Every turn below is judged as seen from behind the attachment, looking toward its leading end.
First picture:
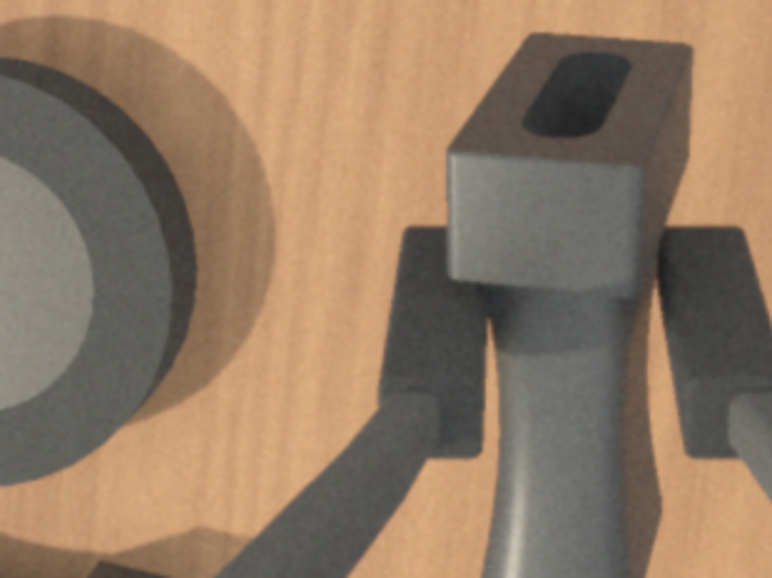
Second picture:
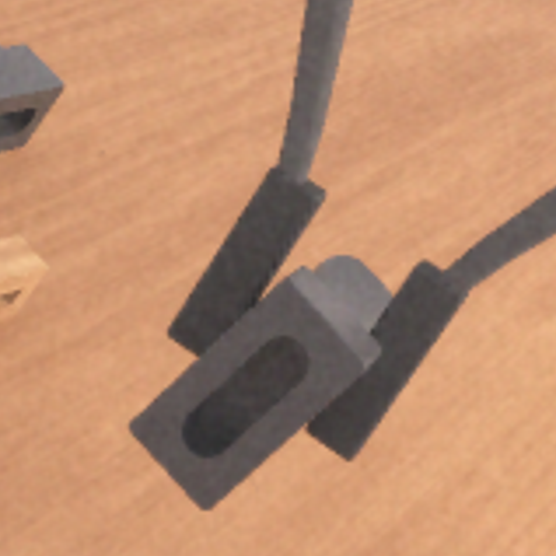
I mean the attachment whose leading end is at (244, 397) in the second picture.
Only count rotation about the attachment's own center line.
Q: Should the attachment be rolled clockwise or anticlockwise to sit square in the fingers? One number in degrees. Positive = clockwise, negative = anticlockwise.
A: 13

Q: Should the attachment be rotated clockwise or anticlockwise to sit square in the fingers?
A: clockwise
